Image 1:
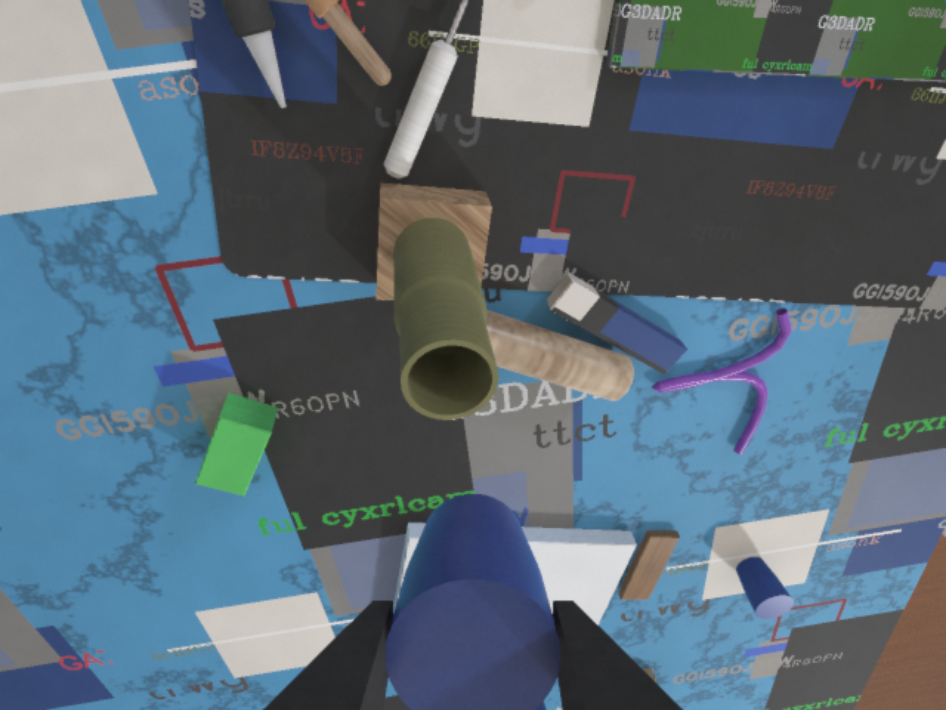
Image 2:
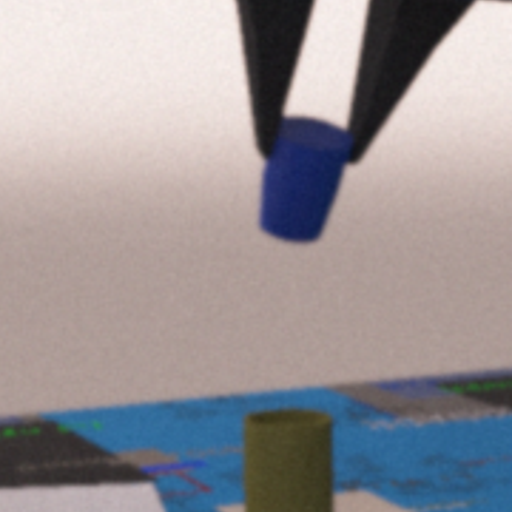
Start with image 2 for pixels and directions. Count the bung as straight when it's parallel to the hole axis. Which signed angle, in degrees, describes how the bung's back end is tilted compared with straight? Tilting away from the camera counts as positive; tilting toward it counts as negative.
-17°

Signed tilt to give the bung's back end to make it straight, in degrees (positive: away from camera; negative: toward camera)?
+17°

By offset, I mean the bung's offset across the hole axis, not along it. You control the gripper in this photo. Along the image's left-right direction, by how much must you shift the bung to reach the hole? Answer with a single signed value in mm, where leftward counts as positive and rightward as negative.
+1.5 mm

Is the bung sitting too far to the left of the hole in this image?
No

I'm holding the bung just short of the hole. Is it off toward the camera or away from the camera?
It's off toward the camera.

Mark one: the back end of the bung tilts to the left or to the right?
right

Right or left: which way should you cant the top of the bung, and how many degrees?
Left, 12 degrees

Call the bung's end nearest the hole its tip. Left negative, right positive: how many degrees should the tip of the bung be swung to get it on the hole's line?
12°
